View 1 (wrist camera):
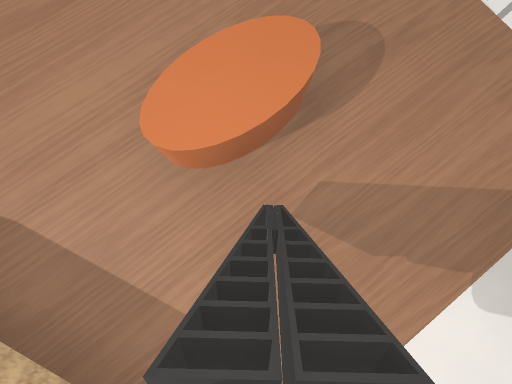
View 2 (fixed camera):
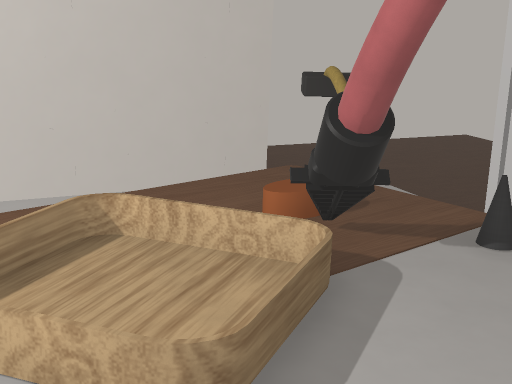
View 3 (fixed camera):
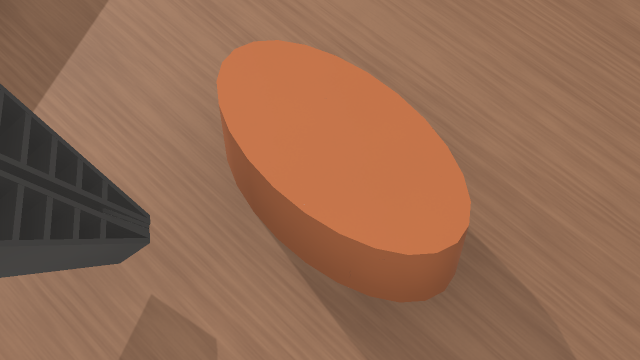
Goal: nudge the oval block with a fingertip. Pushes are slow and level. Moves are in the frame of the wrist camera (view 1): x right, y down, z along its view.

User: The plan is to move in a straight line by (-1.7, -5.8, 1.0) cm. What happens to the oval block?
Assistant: It slides along with almost no turn.

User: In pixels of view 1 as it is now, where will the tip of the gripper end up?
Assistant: (243, 120)
